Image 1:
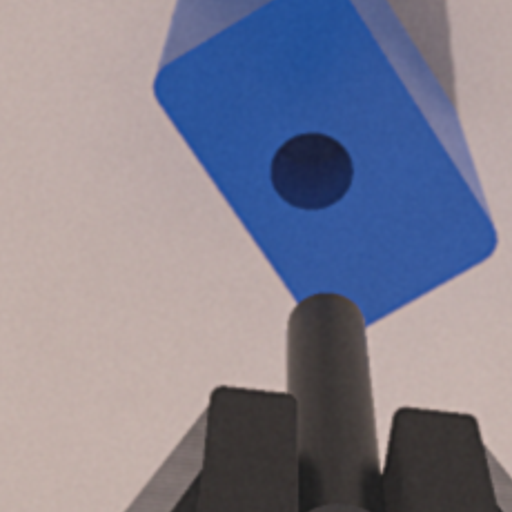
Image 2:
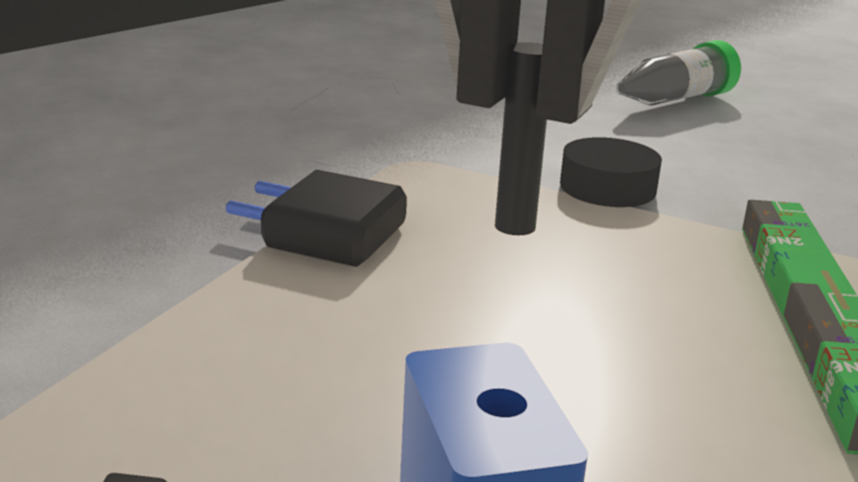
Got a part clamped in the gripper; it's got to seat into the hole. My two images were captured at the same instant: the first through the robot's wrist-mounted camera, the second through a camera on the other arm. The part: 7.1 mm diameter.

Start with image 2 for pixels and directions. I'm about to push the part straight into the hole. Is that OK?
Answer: Yes. It's lined up and straight, so slide it straight in.
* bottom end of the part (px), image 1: (326, 328)
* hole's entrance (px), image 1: (311, 171)
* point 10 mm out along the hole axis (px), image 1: (313, 207)
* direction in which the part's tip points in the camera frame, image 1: [-0.02, -0.28, 0.96]
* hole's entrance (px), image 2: (501, 402)
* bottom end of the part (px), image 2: (515, 226)
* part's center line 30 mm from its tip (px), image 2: (531, 54)
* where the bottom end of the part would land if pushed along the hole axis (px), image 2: (498, 400)
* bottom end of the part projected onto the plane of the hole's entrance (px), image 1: (318, 176)
